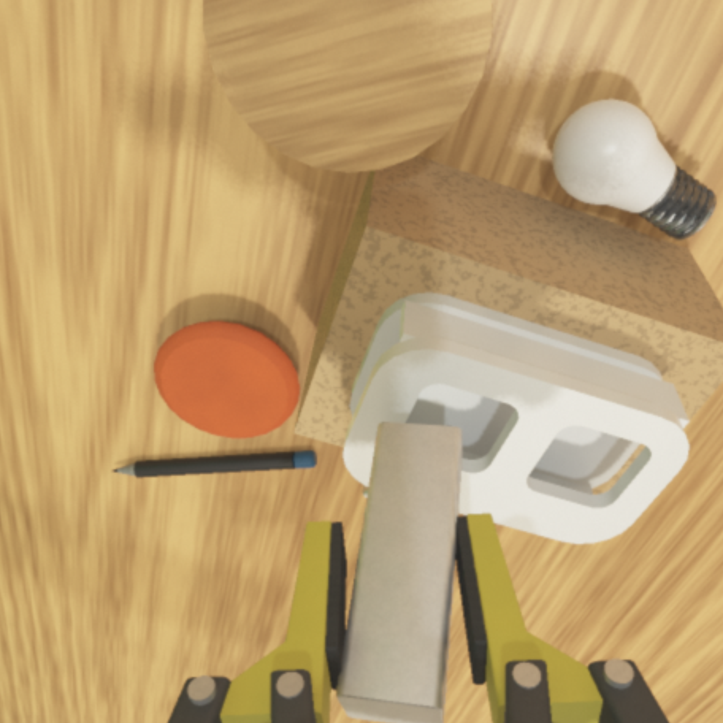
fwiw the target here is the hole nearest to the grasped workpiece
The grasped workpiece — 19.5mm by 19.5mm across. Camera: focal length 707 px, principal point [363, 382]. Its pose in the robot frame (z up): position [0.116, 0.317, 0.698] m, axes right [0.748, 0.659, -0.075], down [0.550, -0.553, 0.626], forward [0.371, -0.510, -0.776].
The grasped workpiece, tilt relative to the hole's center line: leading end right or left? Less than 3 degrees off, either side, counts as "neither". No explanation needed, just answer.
right
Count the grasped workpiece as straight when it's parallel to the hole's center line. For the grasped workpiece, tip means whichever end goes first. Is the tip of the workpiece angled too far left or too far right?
Too far right
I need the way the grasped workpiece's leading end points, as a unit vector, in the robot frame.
[-0.12, 0.25, -0.96]
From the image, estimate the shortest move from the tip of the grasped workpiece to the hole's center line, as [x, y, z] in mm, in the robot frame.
[9.0, 3.3, 0.0]
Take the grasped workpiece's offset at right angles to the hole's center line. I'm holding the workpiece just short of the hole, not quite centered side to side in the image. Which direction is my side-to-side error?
Leftward.
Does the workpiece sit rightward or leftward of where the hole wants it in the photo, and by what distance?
Leftward, 8.6 mm
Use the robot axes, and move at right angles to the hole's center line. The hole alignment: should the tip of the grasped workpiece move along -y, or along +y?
+y
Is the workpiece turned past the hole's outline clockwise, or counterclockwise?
counterclockwise
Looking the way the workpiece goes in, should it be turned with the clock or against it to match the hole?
With it
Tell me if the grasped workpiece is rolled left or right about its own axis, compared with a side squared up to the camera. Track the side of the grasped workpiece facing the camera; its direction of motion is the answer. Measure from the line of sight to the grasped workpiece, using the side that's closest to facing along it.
left
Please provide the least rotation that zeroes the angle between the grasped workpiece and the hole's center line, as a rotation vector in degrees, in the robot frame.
[-14, -7, 0]
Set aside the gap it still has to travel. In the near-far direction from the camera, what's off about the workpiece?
It's too near the camera.
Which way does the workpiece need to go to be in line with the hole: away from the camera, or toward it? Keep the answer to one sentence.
It needs to go away from the camera.
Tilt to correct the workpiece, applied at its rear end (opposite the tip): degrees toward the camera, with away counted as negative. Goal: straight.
15°
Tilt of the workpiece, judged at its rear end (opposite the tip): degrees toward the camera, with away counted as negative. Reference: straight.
-15°
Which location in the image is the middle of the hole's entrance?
[456, 430]
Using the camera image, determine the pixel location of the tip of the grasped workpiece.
[421, 445]
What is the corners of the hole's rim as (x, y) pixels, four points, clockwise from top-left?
[426, 379], [525, 408], [483, 477], [391, 451]
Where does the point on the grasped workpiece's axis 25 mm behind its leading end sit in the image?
[410, 543]
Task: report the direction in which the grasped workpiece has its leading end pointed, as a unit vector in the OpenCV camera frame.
[0.14, -0.81, 0.58]
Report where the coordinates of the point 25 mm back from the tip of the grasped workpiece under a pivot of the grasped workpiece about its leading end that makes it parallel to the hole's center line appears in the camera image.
[419, 527]
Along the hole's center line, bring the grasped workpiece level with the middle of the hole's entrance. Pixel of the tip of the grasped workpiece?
[421, 418]
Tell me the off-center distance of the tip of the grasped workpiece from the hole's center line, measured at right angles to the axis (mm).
9.6
